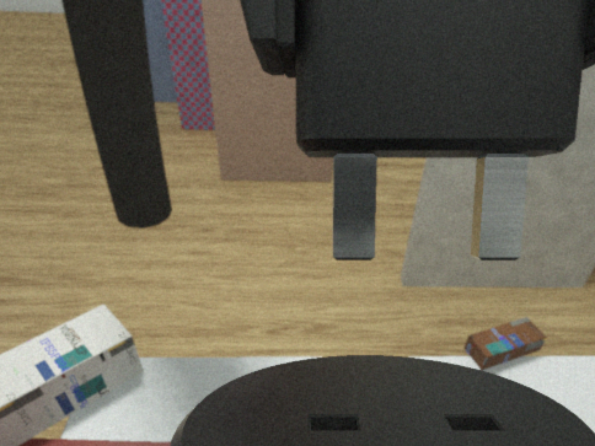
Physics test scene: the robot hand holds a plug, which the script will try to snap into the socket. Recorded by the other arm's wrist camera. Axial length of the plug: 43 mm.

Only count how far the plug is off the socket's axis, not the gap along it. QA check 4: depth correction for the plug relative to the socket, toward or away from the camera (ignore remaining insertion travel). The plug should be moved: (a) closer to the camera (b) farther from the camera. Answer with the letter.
a
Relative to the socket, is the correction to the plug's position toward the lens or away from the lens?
Toward the lens
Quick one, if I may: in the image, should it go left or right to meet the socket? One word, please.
left
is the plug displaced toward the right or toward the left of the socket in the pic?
toward the right
